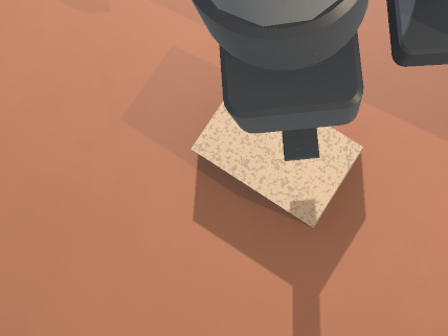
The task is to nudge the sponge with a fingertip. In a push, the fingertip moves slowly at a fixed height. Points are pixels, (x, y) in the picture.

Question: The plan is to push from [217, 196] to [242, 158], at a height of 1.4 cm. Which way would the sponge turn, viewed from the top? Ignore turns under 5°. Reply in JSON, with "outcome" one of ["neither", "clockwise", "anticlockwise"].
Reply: {"outcome": "clockwise"}
